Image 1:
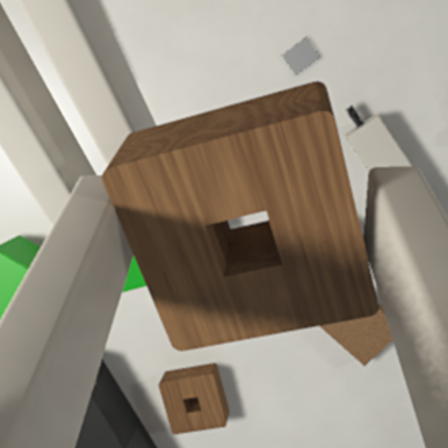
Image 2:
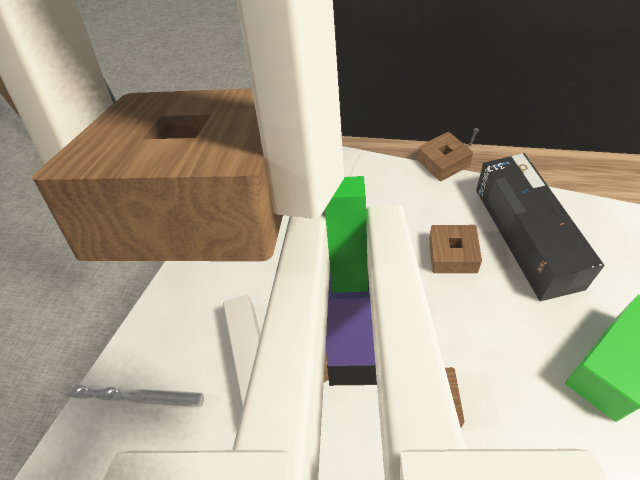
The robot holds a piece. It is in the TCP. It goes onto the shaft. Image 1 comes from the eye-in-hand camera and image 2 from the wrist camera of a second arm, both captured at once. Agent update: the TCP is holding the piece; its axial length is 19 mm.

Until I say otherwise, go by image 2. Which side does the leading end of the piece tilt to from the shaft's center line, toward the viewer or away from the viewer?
Away

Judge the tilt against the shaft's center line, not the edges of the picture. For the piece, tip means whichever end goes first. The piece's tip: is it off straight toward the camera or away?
Away, by 2°.

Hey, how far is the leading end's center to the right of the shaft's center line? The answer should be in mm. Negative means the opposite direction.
-34.5

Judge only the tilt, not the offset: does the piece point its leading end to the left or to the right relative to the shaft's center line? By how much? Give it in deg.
0°

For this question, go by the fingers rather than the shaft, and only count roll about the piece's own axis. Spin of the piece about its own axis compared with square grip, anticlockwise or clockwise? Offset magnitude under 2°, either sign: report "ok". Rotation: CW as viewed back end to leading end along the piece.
Anticlockwise

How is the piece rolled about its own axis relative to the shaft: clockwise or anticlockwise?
Clockwise

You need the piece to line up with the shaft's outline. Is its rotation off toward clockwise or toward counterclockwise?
It's off toward clockwise.

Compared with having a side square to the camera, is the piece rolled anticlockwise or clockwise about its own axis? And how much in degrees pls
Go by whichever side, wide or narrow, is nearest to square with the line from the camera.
Clockwise, 25°

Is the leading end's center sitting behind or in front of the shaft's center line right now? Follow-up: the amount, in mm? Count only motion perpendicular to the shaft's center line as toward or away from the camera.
In front, 4.0 mm
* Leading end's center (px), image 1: [248, 199]
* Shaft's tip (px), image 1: [128, 271]
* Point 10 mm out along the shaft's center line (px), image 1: [119, 297]
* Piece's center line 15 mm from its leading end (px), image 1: [245, 234]
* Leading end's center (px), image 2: [199, 203]
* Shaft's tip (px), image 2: [344, 186]
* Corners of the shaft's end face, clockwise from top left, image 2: [325, 177], [364, 175], [365, 196], [323, 198]
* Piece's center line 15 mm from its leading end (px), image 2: [182, 143]
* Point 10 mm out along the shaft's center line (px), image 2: [342, 149]
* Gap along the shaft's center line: 3.8 mm
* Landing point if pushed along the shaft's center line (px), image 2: [203, 217]
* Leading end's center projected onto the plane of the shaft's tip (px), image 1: [249, 191]

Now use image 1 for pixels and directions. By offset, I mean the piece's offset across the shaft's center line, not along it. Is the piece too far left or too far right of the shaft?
right

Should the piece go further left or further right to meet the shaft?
left
